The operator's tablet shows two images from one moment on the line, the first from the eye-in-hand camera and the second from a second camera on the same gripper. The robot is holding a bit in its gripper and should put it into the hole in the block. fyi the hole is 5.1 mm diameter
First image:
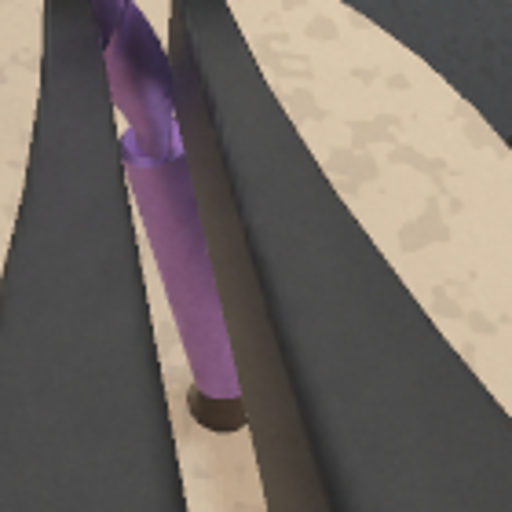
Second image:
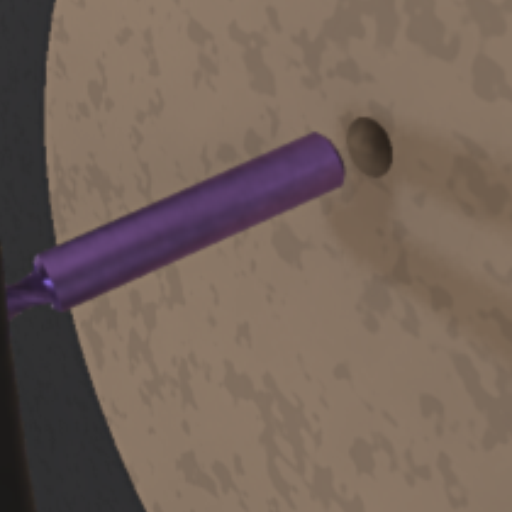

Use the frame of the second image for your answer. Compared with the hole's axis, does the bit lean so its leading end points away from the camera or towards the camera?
Towards
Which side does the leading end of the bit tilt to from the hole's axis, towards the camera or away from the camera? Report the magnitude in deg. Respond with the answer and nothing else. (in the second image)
Towards, 19°
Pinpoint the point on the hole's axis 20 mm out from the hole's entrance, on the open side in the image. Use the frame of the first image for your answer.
(257, 259)
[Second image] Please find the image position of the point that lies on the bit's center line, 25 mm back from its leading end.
(46, 284)
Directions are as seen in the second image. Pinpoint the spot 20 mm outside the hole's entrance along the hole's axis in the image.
(164, 204)
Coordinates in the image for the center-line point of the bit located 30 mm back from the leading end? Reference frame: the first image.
(135, 83)
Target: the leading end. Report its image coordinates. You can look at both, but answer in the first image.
(226, 376)
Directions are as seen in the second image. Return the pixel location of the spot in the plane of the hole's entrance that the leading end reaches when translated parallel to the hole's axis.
(368, 146)
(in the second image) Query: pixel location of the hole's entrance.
(369, 147)
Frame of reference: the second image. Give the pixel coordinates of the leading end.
(331, 157)
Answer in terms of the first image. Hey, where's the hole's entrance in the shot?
(220, 402)
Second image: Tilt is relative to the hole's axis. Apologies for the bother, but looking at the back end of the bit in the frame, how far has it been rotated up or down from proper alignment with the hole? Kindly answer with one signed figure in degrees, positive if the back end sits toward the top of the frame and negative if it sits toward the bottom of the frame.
-8°
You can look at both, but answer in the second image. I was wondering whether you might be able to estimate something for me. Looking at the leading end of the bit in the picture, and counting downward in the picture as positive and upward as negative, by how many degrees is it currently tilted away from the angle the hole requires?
-8°
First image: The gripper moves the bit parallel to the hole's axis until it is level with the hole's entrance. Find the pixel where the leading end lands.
(220, 401)
